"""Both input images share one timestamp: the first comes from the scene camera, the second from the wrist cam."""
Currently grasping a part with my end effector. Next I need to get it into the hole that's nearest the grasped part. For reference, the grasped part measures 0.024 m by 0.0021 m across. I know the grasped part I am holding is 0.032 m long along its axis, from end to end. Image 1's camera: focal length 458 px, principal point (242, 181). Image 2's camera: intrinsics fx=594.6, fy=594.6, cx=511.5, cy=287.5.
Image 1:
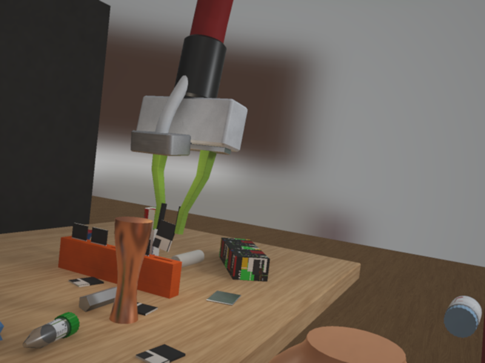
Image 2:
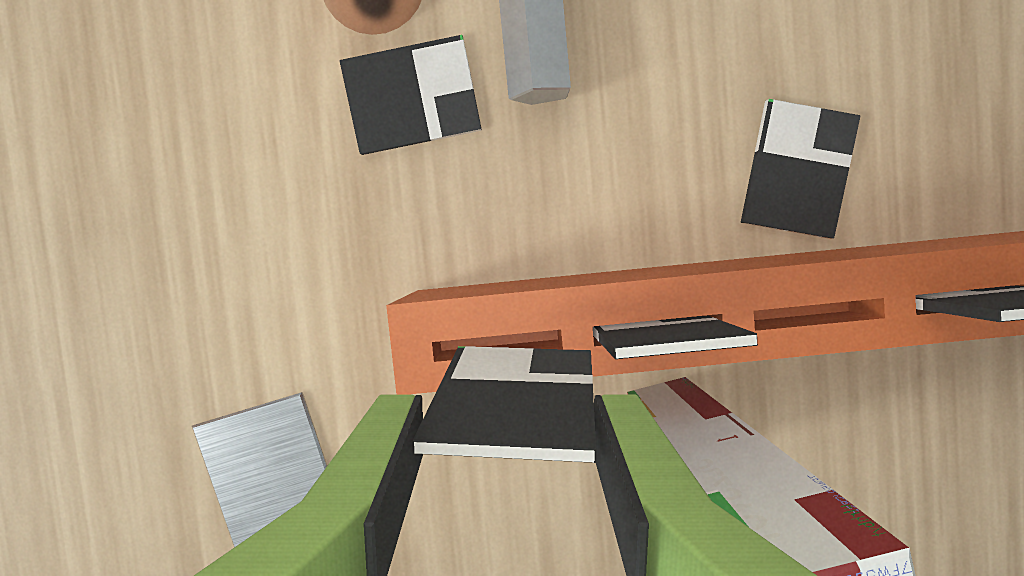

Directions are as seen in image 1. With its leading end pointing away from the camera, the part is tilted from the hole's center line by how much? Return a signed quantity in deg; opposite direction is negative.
-6
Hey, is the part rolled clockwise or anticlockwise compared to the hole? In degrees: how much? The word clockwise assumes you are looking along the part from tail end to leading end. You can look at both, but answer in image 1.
Clockwise, 6°
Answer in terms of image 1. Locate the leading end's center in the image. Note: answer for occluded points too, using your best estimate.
(160, 248)
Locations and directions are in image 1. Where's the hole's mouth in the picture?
(162, 259)
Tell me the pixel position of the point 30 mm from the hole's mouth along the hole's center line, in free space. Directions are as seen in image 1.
(165, 233)
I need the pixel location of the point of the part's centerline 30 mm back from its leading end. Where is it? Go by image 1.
(168, 224)
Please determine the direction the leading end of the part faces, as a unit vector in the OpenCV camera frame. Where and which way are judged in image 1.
[-0.32, 0.94, -0.09]
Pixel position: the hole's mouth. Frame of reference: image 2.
(497, 345)
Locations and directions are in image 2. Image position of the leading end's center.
(524, 353)
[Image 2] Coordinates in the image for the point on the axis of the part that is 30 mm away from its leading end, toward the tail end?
(504, 443)
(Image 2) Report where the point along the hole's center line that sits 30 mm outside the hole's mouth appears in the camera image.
(492, 379)
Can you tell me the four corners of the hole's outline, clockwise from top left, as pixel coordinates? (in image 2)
(431, 342), (561, 329), (563, 349), (433, 362)
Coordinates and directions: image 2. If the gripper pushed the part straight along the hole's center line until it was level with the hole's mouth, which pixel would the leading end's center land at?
(522, 343)
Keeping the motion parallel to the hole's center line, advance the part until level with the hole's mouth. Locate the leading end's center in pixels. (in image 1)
(159, 258)
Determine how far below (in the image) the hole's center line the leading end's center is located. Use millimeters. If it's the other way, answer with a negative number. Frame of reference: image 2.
-0.5
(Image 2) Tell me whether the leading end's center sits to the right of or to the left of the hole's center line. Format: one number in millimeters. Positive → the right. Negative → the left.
5.1
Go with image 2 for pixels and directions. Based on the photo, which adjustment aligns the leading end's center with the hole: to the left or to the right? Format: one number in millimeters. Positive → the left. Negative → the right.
5.1
